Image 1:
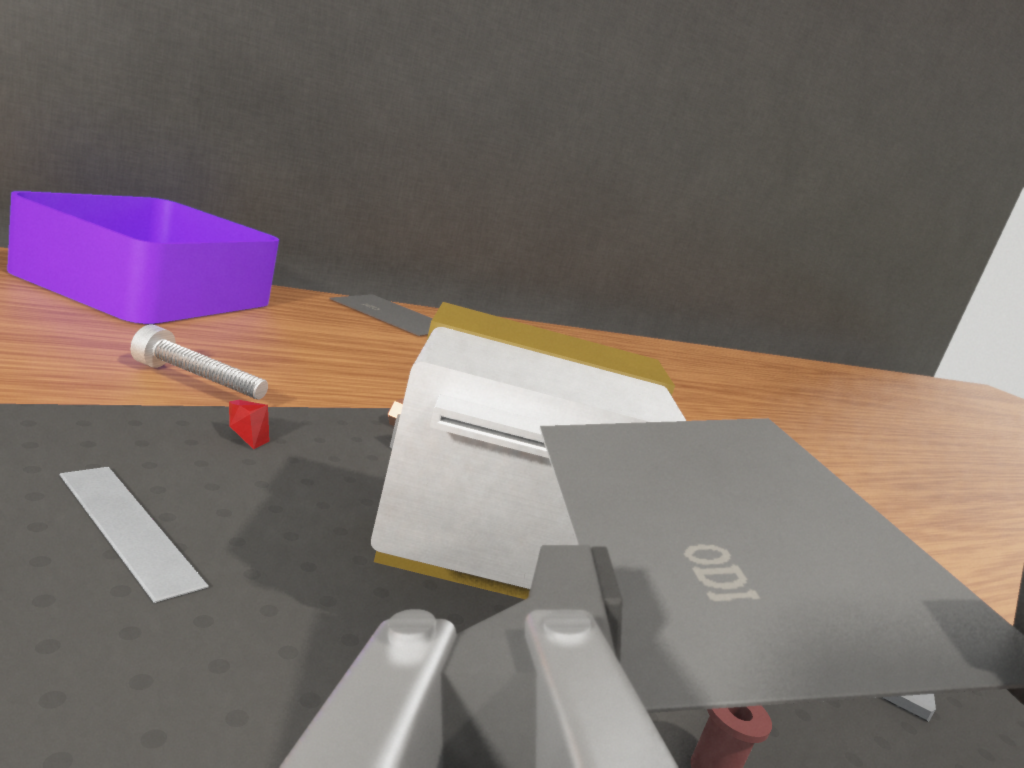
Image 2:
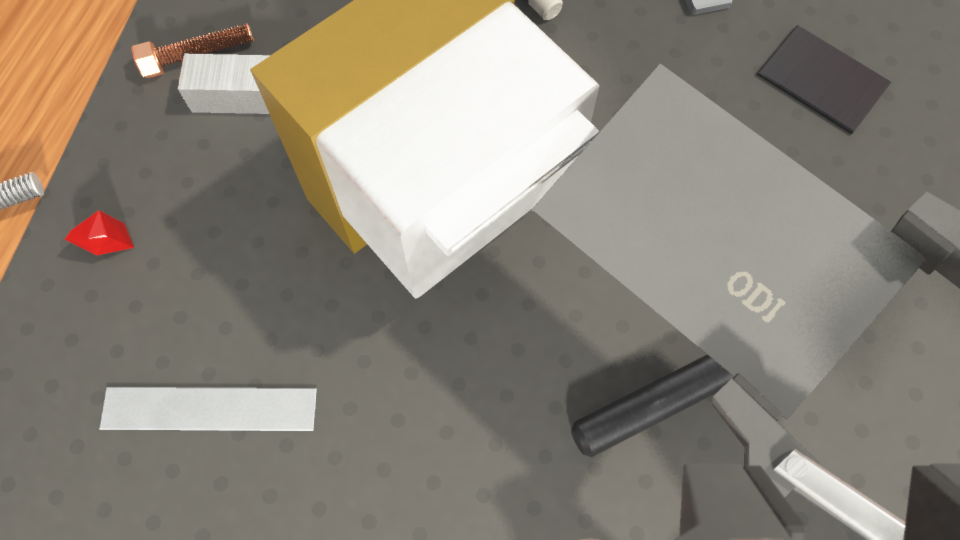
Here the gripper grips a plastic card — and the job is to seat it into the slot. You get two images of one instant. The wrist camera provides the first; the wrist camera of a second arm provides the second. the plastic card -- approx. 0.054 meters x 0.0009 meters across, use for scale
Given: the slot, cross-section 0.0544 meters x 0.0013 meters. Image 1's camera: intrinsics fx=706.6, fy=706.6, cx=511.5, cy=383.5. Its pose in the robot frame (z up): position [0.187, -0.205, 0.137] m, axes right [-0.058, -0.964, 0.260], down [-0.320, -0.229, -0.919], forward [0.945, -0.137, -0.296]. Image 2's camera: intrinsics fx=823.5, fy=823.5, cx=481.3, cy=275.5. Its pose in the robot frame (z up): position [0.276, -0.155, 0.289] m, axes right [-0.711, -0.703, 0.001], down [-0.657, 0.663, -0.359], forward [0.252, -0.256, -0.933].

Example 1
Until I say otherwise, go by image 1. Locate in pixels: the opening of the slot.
(549, 447)
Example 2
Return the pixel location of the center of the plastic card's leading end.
(655, 423)
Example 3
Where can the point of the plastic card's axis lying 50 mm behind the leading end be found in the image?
(739, 536)
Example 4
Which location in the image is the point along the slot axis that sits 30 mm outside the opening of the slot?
(553, 504)
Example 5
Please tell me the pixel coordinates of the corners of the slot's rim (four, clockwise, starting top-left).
(445, 417), (653, 471), (651, 476), (443, 422)
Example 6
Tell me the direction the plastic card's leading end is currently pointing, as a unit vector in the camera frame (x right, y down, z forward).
[-0.09, -0.32, 0.94]
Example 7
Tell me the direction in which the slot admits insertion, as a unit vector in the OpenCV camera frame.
[0.02, -0.30, 0.95]
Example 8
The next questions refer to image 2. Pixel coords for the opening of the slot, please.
(525, 192)
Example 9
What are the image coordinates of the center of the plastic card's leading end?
(595, 136)
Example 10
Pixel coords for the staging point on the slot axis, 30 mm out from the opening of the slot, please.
(596, 266)
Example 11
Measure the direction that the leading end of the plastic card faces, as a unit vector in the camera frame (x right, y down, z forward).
[-0.73, -0.64, 0.25]
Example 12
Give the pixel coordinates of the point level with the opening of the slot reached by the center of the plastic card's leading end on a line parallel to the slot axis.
(584, 125)
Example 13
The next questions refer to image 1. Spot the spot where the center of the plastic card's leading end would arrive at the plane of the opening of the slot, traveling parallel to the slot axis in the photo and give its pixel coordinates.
(652, 416)
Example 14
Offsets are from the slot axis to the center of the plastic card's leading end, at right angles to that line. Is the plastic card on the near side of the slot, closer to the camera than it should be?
Yes
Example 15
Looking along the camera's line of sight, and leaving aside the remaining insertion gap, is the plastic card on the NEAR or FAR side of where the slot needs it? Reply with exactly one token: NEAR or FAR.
NEAR
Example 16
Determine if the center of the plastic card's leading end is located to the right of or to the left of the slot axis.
right
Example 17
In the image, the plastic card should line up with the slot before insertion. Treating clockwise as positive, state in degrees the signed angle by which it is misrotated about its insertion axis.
-15°
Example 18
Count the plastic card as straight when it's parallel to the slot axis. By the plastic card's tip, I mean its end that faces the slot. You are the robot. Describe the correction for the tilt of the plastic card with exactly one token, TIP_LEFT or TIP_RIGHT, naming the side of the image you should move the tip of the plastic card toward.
TIP_RIGHT
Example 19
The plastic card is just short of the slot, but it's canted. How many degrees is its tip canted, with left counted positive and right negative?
+6°
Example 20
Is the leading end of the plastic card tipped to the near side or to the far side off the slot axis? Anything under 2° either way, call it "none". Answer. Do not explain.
near side
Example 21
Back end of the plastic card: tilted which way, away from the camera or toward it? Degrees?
Away from the camera, 3°
